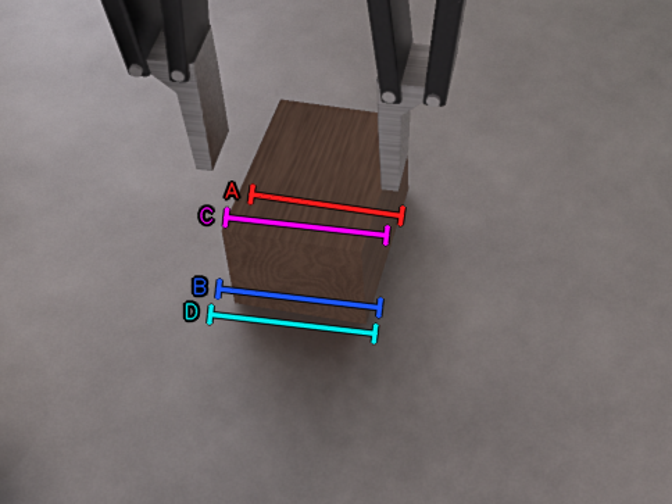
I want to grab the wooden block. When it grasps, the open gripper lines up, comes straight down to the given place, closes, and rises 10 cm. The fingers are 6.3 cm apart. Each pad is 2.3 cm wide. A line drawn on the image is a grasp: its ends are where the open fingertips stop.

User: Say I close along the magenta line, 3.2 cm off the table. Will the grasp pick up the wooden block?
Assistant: Yes
